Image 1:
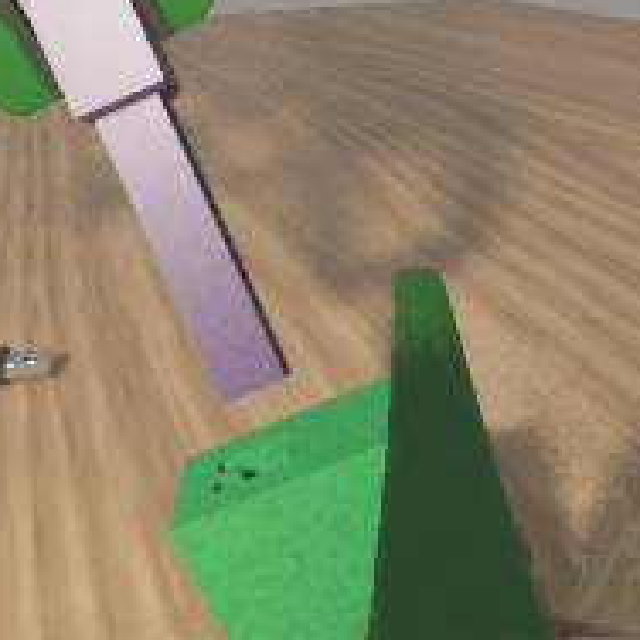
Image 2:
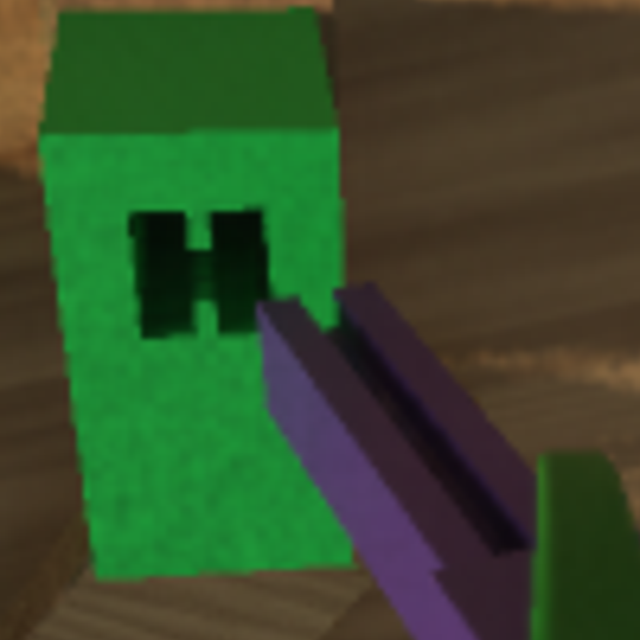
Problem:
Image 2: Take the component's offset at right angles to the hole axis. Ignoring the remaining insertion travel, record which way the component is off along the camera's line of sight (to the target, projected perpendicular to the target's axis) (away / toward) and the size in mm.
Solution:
Away, 4.1 mm

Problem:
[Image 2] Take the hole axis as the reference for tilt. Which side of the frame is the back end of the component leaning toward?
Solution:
Right

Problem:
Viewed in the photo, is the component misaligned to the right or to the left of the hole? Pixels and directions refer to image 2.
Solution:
Right

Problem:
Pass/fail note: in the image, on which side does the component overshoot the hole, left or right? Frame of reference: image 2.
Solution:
Right
